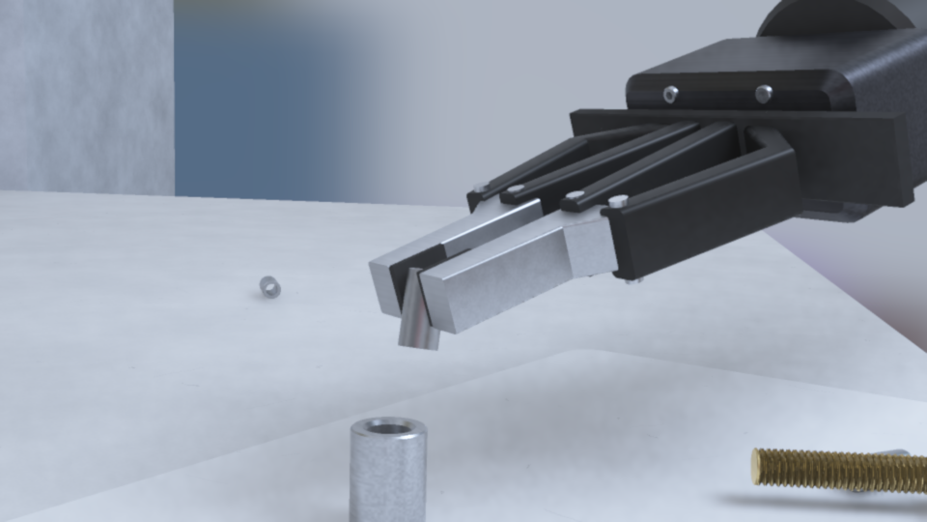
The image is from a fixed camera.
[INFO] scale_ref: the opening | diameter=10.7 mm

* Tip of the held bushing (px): (417, 348)
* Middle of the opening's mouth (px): (389, 426)
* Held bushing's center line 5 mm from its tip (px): (420, 326)
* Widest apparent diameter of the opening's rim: 46 px
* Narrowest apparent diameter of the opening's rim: 13 px
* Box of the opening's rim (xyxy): [366, 420, 411, 433]
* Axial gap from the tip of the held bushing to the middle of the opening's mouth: 18 mm
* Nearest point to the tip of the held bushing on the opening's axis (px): (390, 351)
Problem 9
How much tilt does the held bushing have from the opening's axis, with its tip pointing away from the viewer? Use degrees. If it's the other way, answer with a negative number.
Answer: -11
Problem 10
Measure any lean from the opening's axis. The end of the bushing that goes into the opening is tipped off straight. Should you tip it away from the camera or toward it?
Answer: away
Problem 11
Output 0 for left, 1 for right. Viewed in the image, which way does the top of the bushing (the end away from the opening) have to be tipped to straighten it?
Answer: 0
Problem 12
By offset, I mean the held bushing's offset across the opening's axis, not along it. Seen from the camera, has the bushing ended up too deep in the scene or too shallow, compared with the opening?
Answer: Too deep
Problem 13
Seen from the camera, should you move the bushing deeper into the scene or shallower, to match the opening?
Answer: Shallower
